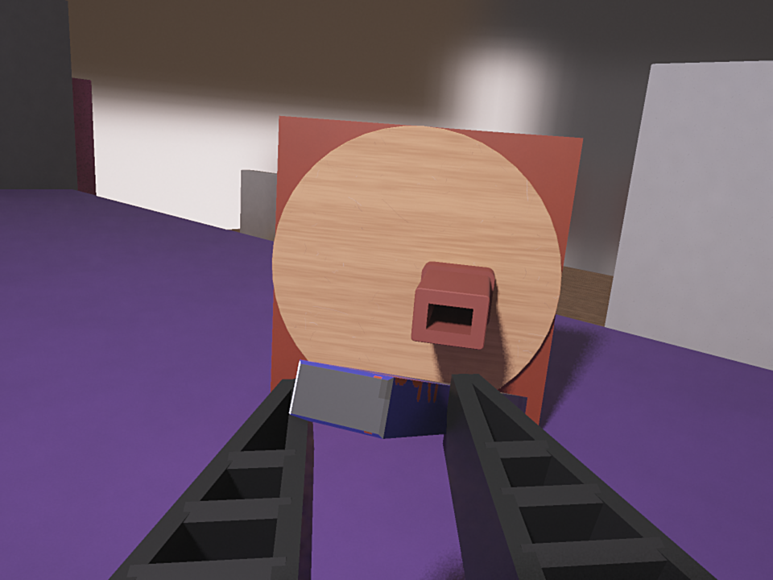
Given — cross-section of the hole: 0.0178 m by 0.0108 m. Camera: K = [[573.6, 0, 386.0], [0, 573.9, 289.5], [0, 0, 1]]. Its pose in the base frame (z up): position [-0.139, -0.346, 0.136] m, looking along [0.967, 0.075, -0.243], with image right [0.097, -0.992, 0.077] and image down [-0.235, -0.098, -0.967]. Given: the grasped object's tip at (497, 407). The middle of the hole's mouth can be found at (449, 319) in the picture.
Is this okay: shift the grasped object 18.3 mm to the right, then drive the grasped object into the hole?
No. That move goes the wrong way. Tilt the grasped object's rear end 17.8° to the right and 22.9° further from the camera, pivoting on its tip. Move the grasped object 18.3 mm to the left. Then slide it straight in.
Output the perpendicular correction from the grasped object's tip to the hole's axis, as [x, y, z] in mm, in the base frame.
[1.5, 18.2, 0.2]
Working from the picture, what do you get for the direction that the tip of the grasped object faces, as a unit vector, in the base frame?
[0.85, -0.38, -0.37]
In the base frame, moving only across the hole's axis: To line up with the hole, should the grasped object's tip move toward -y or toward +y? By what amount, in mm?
+y, 18.2 mm
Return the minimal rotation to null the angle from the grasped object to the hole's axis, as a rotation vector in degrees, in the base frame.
[-2, -22, 18]
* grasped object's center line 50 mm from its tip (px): (429, 402)
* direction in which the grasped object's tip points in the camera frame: [0.43, 0.20, 0.88]
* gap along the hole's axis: 75.5 mm
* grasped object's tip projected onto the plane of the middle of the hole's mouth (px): (496, 325)
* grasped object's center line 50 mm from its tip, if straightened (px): (499, 524)
